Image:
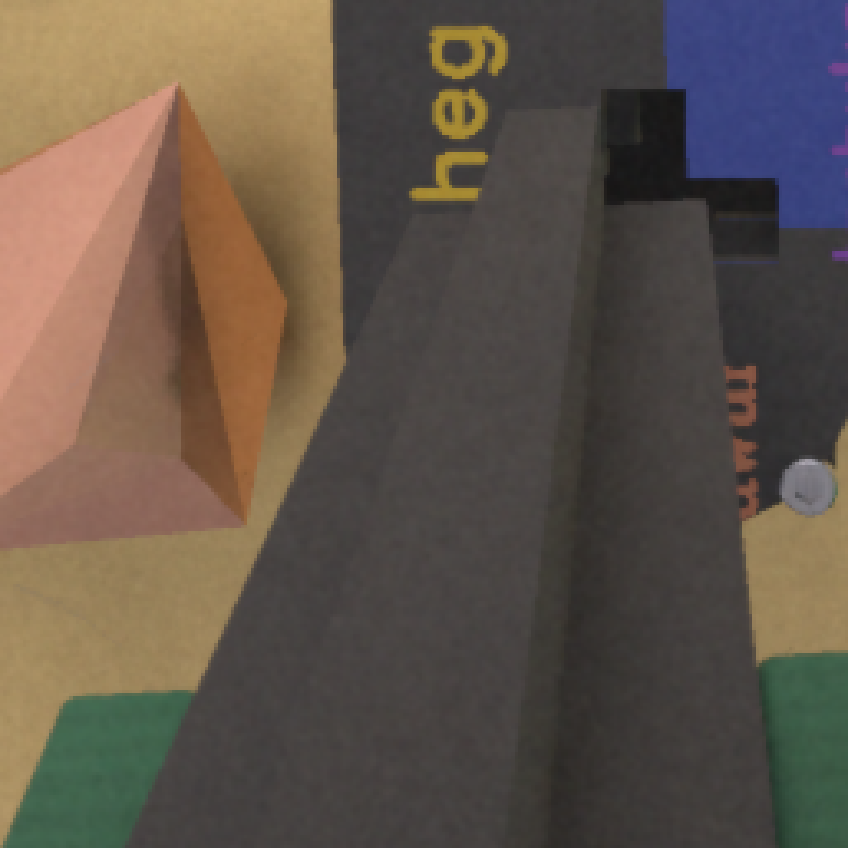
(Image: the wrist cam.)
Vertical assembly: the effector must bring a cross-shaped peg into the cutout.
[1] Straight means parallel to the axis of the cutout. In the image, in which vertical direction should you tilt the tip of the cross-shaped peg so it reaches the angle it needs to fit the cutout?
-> Down
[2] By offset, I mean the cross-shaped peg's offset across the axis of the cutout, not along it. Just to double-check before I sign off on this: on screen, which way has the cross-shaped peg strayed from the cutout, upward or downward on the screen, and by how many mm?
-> Upward, 0.9 mm
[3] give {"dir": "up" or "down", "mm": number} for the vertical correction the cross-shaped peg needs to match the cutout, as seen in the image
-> {"dir": "down", "mm": 0.9}
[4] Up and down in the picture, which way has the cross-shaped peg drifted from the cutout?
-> Up
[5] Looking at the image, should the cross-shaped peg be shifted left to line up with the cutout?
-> No
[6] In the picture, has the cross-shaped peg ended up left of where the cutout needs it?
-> Yes
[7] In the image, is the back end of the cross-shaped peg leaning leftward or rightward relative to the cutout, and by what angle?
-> Rightward, 7°
